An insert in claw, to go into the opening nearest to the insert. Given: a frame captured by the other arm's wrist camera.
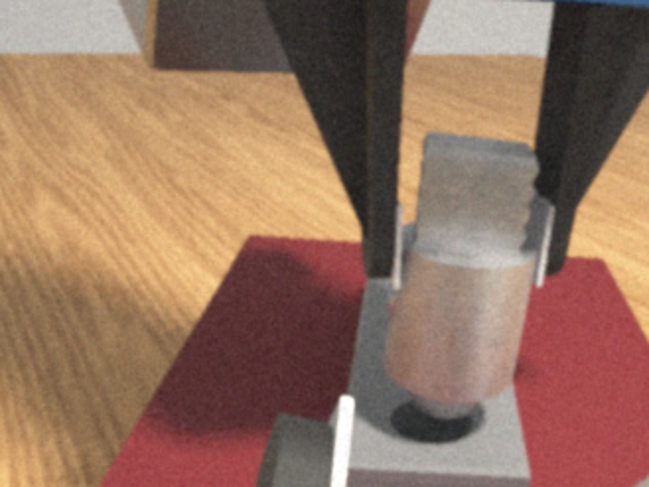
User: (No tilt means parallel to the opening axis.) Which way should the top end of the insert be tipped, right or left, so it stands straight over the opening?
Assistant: It should be tipped left.

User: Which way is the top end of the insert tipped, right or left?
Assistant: It's tipped right.

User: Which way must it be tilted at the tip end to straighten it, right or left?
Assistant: right

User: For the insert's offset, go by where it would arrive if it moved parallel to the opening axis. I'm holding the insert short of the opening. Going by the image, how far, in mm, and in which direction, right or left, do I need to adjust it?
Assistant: 2 mm, left

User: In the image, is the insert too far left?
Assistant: No
